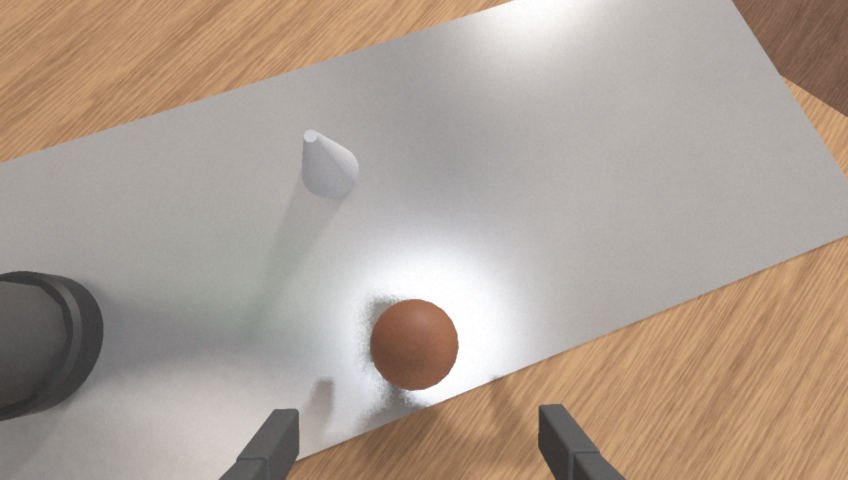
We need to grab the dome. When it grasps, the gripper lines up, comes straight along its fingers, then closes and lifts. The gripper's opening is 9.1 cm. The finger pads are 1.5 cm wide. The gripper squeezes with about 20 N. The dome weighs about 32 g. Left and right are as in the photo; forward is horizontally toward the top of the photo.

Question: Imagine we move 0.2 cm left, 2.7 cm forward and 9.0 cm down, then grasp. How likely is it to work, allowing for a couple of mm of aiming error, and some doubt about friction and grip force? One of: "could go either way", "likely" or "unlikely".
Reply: could go either way

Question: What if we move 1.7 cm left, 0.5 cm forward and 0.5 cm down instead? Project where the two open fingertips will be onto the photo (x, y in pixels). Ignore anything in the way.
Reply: [261, 415] and [491, 411]

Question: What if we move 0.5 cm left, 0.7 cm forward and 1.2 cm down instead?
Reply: [297, 404] and [517, 400]

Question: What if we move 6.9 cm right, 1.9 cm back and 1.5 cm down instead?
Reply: [477, 470] and [696, 465]

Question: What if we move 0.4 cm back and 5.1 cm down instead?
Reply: [328, 414] and [508, 411]
